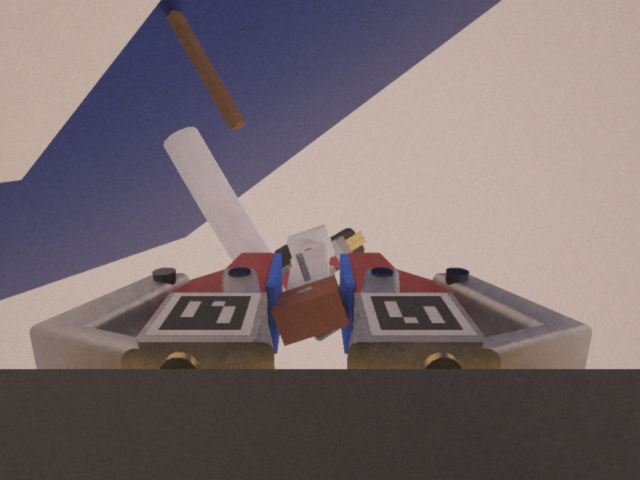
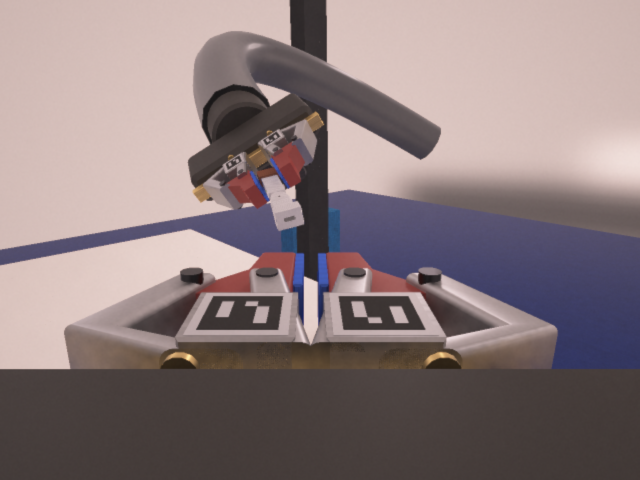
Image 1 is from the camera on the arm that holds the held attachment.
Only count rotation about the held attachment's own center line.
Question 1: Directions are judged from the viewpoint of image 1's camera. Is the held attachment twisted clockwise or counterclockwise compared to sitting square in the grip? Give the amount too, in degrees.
counterclockwise, 19 deg
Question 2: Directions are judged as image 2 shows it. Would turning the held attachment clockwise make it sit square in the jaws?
no
